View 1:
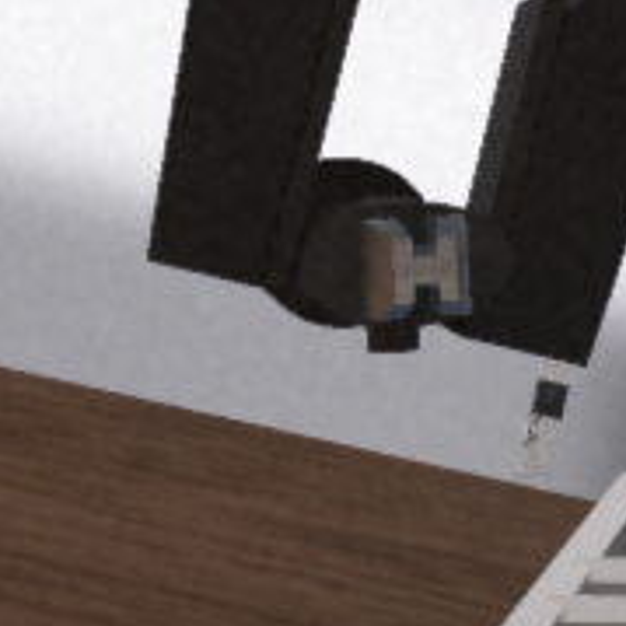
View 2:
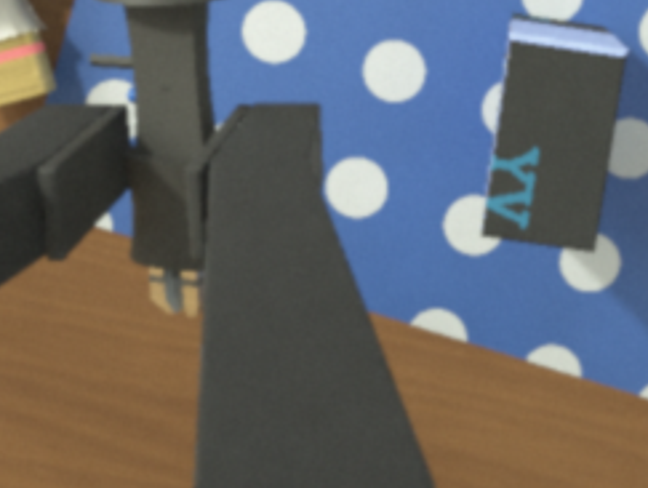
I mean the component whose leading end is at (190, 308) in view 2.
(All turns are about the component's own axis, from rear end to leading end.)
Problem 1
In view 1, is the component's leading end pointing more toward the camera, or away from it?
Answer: Toward
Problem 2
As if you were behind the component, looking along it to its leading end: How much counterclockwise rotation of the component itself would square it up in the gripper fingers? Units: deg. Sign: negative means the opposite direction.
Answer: 17.3
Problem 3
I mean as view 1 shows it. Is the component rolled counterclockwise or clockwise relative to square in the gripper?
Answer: Counterclockwise
